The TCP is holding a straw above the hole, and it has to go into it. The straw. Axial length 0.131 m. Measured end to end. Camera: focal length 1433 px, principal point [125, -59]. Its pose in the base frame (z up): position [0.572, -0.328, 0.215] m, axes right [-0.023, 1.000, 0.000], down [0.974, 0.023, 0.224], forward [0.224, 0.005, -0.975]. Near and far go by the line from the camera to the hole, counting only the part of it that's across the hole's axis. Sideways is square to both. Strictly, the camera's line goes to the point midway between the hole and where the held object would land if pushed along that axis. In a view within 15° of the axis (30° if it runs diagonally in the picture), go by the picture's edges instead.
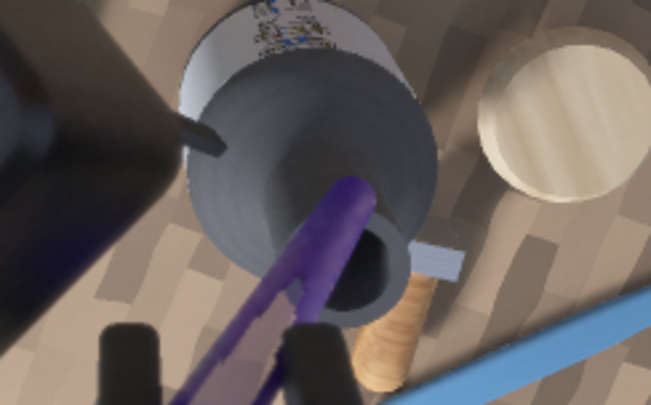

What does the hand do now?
Swing the straw's back end 9° right and 18° to the far side, pivoting on its tip. Move the straw 5.3 mm left and 14.0 mm to the far side. Then push it straight in.
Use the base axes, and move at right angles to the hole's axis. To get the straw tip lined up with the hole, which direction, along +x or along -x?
+x
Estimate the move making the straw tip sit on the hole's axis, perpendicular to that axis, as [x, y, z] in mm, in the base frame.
[15.0, 0.3, 0.0]
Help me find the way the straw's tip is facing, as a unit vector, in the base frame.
[0.22, 0.26, -0.94]
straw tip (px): [352, 199]
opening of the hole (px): [345, 268]
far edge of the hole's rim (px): [359, 308]
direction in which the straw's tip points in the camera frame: [0.26, 0.01, 0.97]
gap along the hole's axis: 4.0 mm
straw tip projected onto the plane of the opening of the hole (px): [348, 190]
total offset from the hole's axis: 15.0 mm
